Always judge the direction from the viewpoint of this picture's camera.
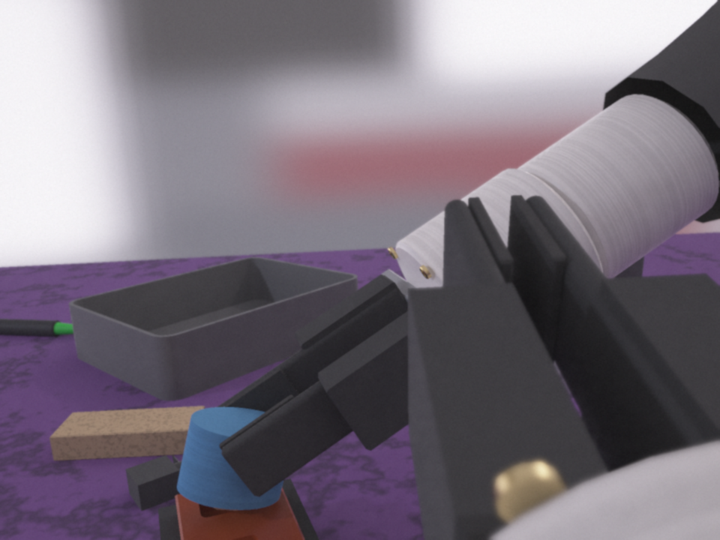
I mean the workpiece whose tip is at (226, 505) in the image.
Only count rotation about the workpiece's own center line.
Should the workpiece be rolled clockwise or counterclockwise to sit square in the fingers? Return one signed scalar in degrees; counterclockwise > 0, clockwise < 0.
-0.5
